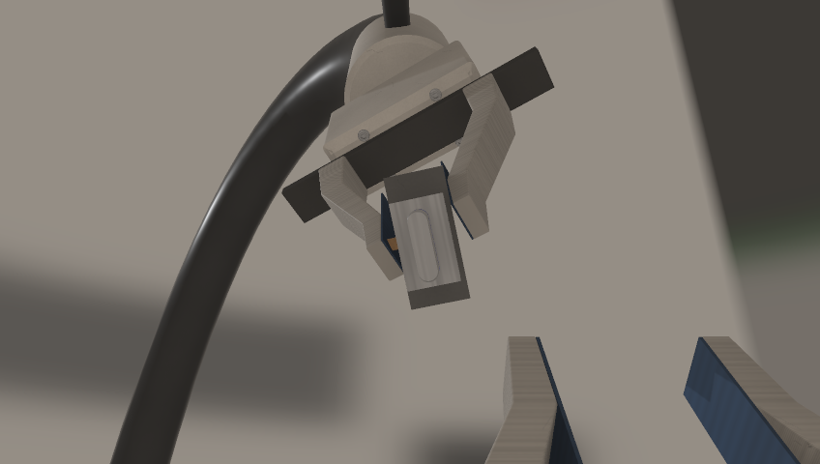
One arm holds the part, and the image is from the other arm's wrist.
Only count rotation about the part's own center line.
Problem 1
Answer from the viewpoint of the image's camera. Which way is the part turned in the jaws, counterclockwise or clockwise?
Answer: clockwise
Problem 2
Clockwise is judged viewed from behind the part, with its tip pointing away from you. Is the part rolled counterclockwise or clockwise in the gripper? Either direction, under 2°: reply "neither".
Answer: counterclockwise
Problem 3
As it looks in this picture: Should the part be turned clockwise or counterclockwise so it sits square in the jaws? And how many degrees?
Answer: 15.6° counterclockwise
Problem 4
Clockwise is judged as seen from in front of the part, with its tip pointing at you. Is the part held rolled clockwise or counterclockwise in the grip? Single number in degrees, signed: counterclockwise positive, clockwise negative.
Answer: -15.6
